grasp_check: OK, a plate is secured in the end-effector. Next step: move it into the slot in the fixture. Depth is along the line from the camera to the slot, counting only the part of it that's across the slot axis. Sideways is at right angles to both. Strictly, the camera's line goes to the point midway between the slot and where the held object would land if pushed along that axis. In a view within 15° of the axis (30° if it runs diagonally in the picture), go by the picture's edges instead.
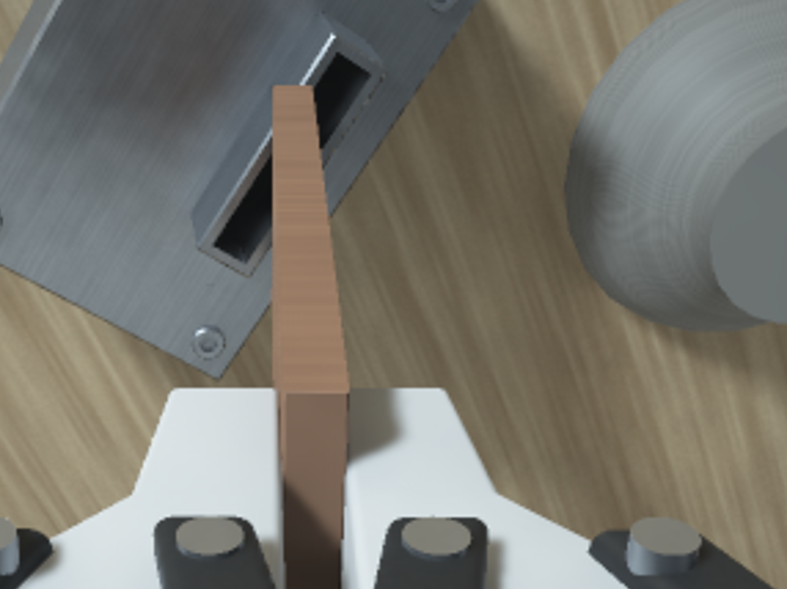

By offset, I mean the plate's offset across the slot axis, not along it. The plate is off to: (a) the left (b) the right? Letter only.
a
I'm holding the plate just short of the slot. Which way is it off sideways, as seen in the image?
Left.
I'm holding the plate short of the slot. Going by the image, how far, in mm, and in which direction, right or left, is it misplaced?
1.5 mm, left
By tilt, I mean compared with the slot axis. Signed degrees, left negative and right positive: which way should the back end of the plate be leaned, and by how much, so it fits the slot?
+5.7°
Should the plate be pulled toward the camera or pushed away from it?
pulled
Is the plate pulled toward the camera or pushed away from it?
pushed
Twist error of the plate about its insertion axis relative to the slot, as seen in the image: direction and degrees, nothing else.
counterclockwise 33.0°
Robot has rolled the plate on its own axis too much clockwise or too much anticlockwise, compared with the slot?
anticlockwise
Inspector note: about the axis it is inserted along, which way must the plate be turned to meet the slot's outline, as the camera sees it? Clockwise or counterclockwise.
clockwise
